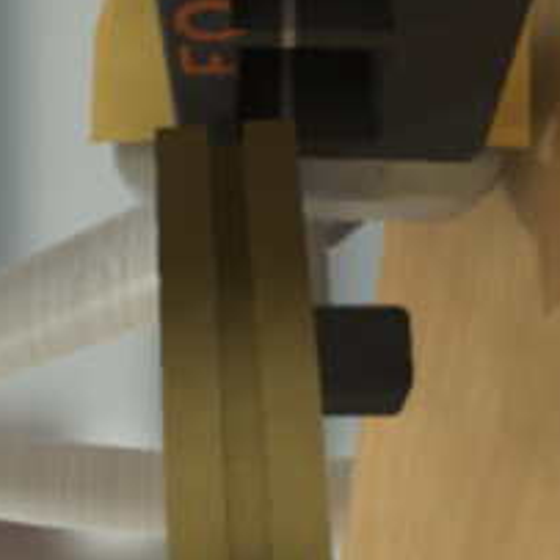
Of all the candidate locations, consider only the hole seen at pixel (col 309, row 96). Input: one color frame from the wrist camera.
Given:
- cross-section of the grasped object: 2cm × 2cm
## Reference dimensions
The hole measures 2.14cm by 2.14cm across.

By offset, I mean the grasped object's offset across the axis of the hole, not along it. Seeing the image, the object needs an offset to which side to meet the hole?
The right
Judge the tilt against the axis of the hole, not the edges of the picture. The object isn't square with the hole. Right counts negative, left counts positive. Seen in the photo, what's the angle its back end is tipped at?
-4°
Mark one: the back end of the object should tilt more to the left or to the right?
left
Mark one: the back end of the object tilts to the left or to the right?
right
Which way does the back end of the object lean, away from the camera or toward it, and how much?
Away from the camera, 5 degrees.
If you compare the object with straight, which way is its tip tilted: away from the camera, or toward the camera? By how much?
Toward the camera, 5 degrees
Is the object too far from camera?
Yes
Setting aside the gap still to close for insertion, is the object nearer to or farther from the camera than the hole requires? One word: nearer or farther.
farther
